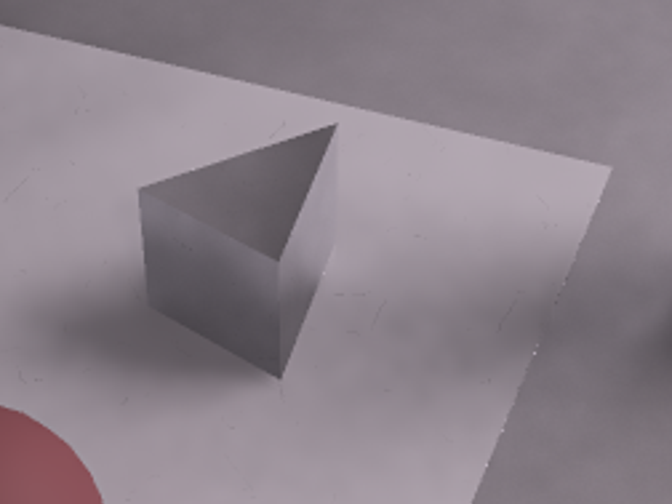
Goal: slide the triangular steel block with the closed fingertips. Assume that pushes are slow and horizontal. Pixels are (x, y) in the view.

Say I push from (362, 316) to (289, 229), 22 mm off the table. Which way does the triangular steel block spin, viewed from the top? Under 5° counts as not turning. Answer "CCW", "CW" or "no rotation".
CCW
